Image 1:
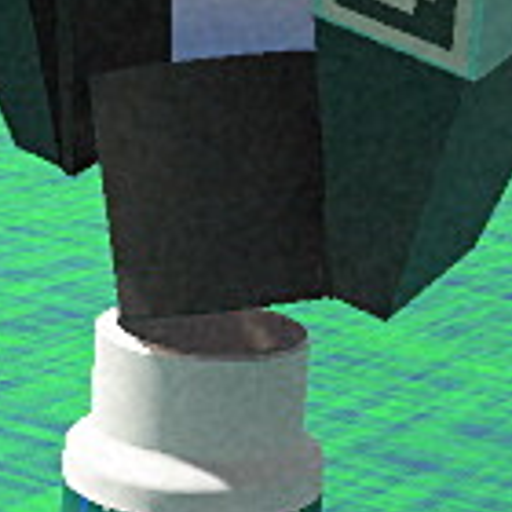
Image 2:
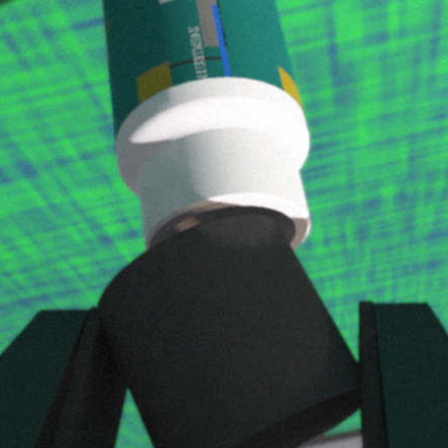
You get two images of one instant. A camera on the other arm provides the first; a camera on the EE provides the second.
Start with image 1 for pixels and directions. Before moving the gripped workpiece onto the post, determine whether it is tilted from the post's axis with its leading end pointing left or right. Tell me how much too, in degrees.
Right, 11°

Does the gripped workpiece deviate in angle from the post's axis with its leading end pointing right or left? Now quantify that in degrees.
Right, 11°

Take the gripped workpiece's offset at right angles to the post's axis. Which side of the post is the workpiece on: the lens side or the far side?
the lens side

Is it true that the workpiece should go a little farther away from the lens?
Yes

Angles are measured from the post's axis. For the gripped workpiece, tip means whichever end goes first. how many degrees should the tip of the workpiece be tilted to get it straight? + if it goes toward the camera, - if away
-13°

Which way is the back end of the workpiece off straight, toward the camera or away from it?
Away from the camera, by 13°.
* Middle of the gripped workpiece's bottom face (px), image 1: (248, 302)
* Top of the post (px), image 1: (205, 326)
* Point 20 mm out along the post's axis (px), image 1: (217, 146)
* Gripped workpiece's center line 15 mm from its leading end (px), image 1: (230, 163)
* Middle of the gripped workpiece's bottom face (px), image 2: (191, 273)
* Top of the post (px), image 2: (229, 241)
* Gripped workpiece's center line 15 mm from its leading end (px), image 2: (239, 370)
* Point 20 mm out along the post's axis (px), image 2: (252, 378)
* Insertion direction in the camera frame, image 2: [-0.16, -0.86, 0.49]
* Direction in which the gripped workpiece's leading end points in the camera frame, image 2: [-0.44, -0.80, 0.41]
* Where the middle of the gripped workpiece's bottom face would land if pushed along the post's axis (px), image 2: (187, 247)
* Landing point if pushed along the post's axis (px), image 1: (246, 338)

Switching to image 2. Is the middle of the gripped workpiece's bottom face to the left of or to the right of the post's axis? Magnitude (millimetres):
Left, 5.8 mm
